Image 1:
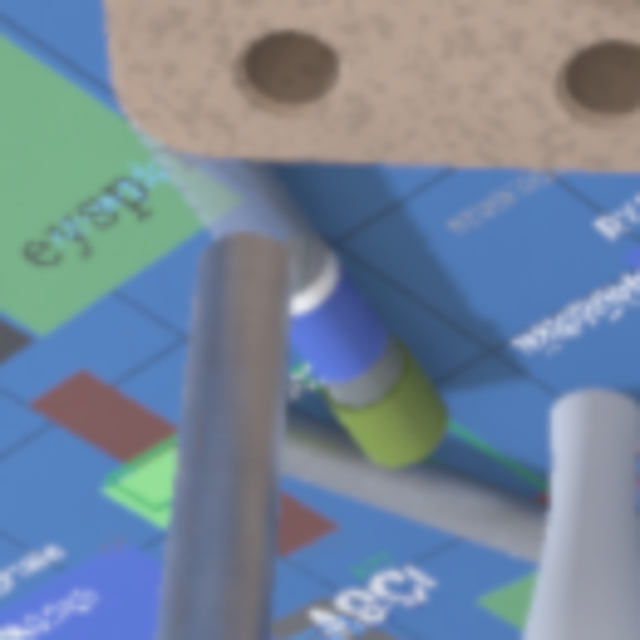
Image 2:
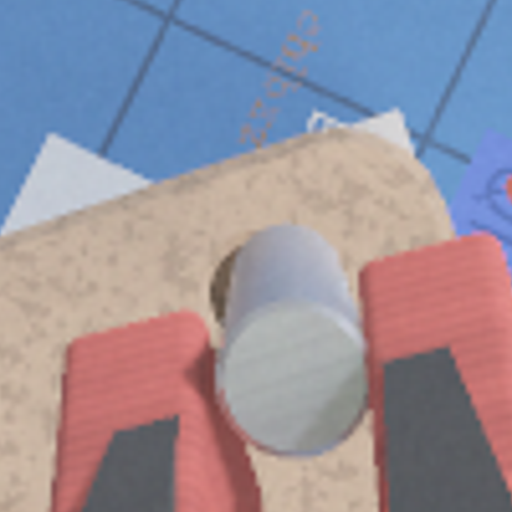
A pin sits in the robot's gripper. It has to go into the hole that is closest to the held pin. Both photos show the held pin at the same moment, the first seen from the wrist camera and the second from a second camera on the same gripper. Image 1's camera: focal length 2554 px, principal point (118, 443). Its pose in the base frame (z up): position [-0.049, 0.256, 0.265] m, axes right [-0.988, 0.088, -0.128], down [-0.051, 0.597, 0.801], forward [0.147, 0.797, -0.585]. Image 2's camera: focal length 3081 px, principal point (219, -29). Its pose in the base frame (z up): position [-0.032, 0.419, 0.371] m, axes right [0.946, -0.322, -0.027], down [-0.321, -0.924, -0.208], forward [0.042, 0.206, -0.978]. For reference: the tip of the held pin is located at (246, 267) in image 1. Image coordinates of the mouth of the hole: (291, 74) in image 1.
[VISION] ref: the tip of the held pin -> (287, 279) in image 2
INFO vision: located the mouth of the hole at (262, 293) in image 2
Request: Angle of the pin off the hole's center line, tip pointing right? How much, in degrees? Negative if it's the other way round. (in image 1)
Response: -2
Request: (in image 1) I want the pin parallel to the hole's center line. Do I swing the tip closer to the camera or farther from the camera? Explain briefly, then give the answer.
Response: If it were straight, the pin would be seen about 45° from end-on
It's seen about 39° from end-on
Its back end leans 45 - 39 = 6° closer to the camera, so its tip points farther from the camera
Answer: Closer
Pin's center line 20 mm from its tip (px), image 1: (234, 403)
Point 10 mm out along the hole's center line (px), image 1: (282, 137)
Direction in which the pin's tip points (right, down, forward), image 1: [0.09, -0.68, 0.72]
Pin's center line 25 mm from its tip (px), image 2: (289, 303)
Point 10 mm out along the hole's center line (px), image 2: (264, 290)
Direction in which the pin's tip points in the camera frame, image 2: [0.02, 0.02, 1.00]
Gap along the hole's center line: 29.3 mm
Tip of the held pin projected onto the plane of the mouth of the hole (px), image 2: (280, 287)
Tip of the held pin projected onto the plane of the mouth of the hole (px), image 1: (274, 74)
